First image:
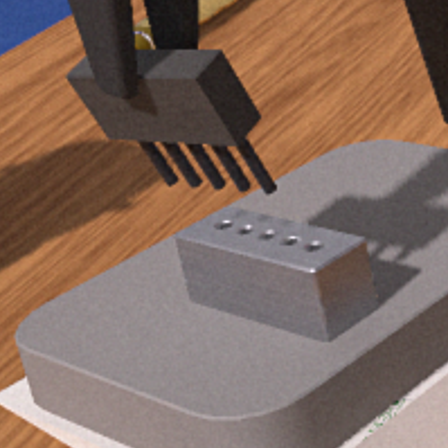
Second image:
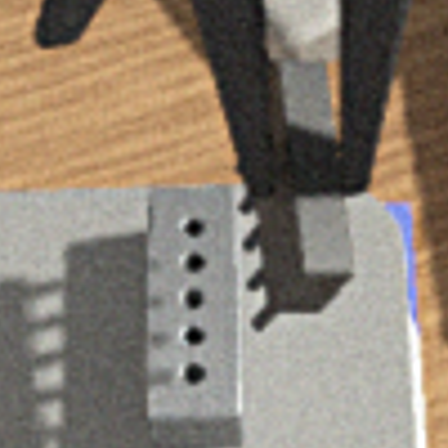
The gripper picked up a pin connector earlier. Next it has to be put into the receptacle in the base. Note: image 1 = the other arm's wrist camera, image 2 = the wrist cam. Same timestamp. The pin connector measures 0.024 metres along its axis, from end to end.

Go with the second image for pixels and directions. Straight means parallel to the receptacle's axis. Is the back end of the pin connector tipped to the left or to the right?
right
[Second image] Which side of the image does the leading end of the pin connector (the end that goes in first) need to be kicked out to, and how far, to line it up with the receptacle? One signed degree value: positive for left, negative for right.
-20°
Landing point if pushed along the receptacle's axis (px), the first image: [236, 258]
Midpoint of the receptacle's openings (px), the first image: [267, 235]
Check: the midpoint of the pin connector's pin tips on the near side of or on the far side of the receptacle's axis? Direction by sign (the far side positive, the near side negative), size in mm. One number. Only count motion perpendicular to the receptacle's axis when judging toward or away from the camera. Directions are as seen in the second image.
1
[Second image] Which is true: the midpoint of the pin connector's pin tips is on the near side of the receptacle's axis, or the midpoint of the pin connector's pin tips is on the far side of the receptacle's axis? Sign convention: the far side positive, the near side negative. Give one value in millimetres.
1
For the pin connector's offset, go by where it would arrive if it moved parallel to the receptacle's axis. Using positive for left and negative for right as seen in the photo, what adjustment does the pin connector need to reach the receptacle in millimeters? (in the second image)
+8 mm
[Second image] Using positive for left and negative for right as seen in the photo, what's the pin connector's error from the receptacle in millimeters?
-8 mm
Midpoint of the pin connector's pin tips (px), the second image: [249, 245]
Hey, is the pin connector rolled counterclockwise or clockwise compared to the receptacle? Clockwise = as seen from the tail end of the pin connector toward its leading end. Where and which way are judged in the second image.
Counterclockwise
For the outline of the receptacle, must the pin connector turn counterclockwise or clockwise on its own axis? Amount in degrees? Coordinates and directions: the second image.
6° clockwise
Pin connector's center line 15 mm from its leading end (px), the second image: [290, 195]
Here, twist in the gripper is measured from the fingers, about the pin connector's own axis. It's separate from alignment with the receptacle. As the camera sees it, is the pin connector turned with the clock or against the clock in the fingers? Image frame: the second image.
against
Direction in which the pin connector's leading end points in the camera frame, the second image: [-0.32, 0.42, 0.85]
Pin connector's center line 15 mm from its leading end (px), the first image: [170, 109]
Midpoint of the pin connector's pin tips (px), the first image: [220, 185]
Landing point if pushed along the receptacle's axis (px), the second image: [253, 285]
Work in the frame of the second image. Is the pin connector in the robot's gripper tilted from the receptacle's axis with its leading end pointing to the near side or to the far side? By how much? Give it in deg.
4° to the far side
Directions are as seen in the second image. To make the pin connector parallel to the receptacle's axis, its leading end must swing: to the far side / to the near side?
Near side
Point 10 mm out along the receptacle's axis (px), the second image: [187, 265]
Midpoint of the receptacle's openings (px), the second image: [193, 298]
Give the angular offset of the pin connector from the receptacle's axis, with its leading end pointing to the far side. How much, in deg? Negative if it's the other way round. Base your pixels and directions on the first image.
12
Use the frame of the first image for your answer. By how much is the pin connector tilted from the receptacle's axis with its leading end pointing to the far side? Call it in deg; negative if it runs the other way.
12
